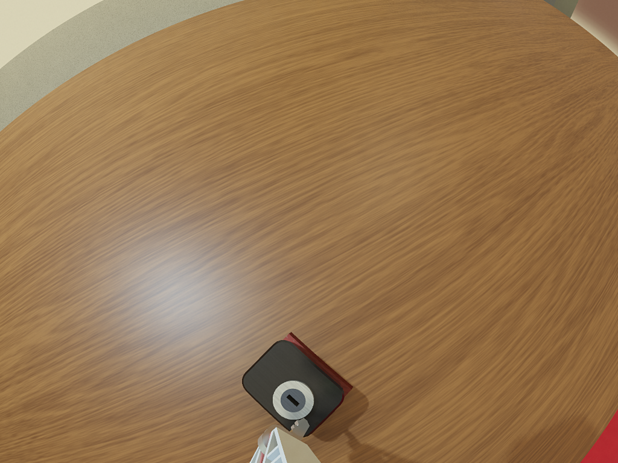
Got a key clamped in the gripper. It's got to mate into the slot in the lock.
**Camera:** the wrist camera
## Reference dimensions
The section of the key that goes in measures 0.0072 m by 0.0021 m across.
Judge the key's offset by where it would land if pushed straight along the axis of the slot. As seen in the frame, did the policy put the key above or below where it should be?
Below

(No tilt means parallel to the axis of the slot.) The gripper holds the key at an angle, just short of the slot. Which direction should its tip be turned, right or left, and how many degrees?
Left, 9 degrees

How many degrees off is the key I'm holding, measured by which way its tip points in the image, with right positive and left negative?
9°

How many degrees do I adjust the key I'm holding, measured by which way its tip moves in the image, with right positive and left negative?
-9°

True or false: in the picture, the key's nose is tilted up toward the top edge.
True

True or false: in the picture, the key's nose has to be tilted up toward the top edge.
False

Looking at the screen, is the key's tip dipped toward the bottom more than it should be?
No

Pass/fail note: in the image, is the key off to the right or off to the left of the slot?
Off to the right

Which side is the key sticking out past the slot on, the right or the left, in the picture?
right

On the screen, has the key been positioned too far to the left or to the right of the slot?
It has been positioned too far to the right.
